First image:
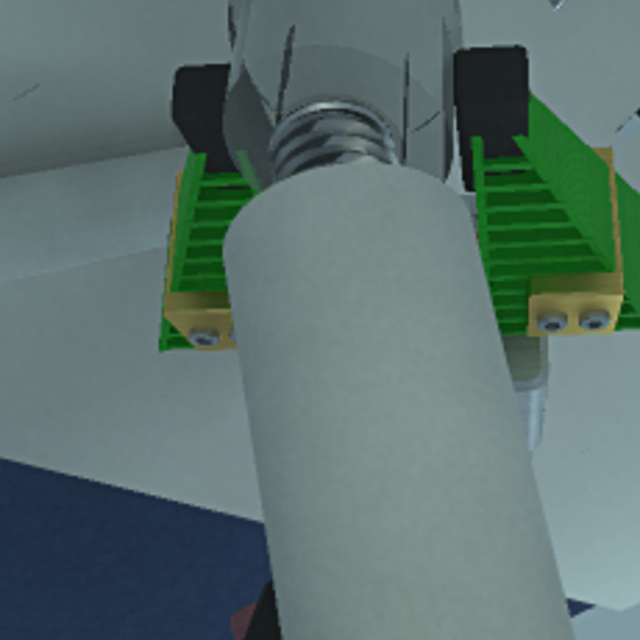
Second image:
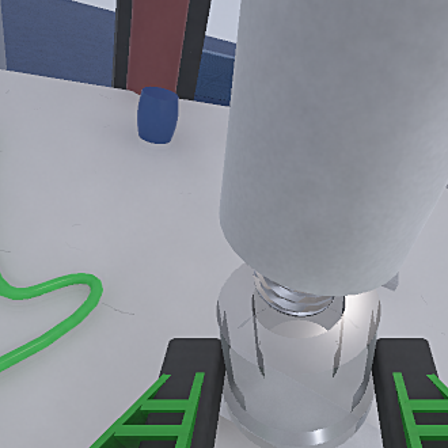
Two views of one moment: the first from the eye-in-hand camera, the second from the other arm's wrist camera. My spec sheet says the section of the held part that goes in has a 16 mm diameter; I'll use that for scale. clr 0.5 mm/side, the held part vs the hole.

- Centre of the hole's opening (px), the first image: (340,149)
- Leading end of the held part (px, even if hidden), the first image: (330,145)
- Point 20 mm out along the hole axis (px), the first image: (330,273)
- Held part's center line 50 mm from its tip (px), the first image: (406,519)
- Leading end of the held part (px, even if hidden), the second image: (295,281)
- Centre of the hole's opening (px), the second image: (298,298)
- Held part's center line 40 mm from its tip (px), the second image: (362,65)
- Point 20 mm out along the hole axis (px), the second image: (298,206)
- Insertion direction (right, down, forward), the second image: [0.00, 0.84, 0.54]
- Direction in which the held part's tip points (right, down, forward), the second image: [-0.20, 0.76, 0.61]
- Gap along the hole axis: 1.8 mm
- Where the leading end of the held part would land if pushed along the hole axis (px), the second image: (295,288)
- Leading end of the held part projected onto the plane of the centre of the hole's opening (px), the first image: (331,134)

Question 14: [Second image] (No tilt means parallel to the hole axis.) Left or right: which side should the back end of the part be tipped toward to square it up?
Left

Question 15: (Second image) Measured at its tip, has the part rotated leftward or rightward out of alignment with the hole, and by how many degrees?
Leftward, 11.6°

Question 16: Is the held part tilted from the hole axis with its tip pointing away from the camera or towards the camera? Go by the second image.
Away

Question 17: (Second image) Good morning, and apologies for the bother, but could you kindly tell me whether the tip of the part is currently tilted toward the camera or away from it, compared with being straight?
Away

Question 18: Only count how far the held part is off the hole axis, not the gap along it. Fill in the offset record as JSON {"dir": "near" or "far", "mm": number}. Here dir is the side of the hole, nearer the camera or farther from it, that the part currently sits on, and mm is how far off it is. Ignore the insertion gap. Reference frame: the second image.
{"dir": "far", "mm": 2.4}

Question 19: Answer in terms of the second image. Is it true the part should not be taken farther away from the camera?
Yes

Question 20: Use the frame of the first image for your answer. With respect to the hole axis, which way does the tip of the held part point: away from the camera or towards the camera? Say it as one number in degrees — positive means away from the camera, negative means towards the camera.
-2.7

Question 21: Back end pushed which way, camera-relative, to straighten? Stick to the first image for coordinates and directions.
Toward the camera.
